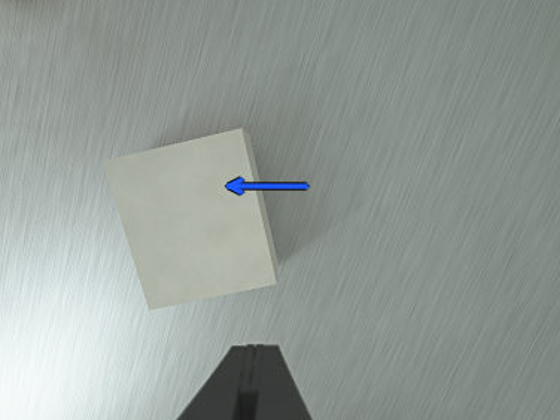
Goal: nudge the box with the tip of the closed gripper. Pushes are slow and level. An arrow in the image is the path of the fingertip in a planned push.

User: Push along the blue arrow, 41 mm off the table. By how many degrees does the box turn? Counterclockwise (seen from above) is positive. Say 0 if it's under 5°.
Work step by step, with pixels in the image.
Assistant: The push goes from [306, 186] to [229, 186].
In the image, it goes mostly left.
The center of mass is at [201, 219].
The push's line passes above the center of mass.
Pushing left, above the center of mass, turns it counterclockwise.
Answer: 12
